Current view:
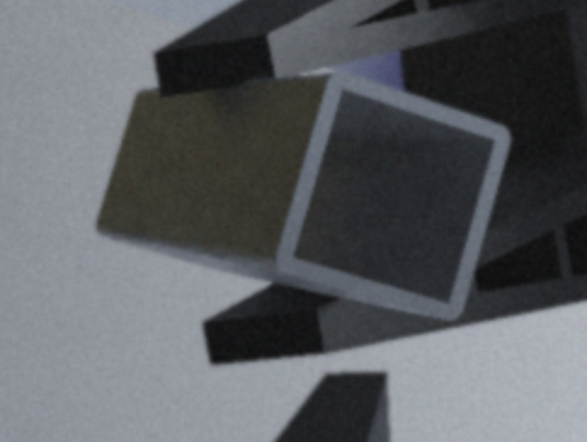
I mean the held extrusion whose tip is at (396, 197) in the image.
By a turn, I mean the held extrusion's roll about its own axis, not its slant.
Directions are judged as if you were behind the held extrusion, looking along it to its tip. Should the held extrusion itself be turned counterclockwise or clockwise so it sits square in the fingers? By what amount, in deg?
Clockwise, 28°
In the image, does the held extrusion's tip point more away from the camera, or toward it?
Toward
